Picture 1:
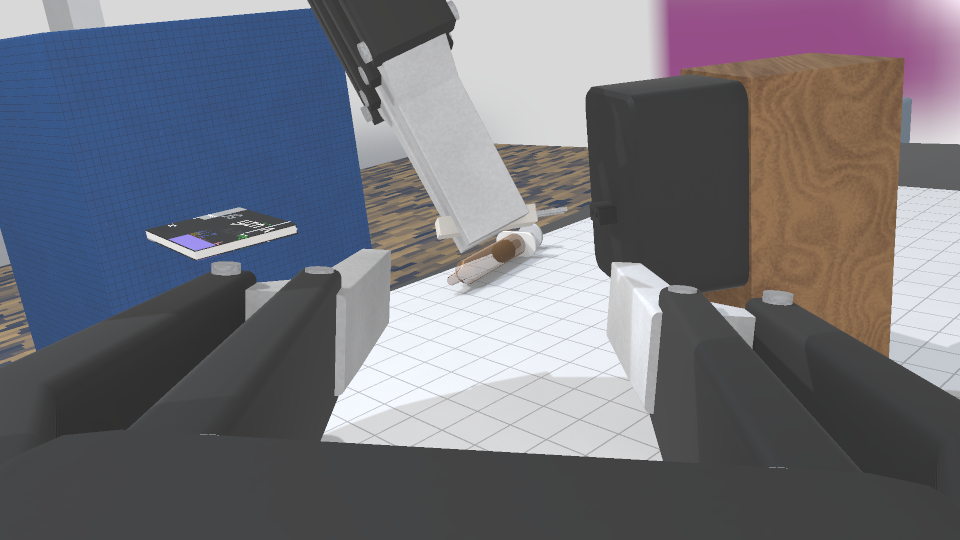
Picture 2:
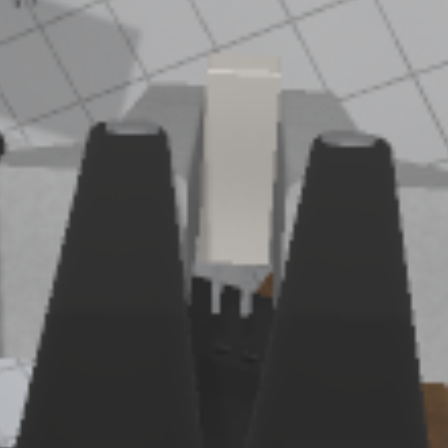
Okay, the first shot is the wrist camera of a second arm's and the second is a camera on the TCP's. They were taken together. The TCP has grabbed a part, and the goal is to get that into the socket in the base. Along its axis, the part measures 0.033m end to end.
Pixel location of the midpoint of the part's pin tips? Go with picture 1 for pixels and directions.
[565, 210]
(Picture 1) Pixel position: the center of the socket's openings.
[594, 214]
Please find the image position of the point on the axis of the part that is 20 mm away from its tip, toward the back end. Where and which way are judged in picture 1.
[488, 221]
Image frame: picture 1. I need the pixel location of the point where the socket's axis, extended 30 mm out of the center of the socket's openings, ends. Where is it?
[480, 231]
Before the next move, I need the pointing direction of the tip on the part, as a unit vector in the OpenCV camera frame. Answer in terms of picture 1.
[0.98, -0.15, 0.14]
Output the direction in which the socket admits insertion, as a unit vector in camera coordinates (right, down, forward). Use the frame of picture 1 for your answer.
[0.98, -0.15, 0.14]
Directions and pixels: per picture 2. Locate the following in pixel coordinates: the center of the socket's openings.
[235, 354]
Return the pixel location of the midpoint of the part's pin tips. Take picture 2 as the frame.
[230, 312]
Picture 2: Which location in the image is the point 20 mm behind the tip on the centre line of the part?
[238, 166]
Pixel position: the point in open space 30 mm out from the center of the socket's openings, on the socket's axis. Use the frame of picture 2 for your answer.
[247, 140]
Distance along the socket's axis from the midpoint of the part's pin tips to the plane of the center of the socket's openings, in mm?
8 mm
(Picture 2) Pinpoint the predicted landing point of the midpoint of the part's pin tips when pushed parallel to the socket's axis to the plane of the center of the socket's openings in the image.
[227, 364]
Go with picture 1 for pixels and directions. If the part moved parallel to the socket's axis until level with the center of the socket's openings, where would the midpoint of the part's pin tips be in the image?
[594, 205]
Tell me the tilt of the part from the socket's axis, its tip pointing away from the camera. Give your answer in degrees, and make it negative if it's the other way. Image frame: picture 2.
0.1
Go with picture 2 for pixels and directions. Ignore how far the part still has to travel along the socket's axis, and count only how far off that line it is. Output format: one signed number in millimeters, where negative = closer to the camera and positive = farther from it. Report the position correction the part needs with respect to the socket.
2
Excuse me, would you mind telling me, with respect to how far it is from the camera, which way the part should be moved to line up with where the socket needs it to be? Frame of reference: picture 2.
Farther from the camera
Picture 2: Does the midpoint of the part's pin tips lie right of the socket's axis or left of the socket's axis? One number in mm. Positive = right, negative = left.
-1
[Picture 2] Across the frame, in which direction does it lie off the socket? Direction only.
left
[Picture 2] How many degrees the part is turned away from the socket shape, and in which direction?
22.0° counterclockwise
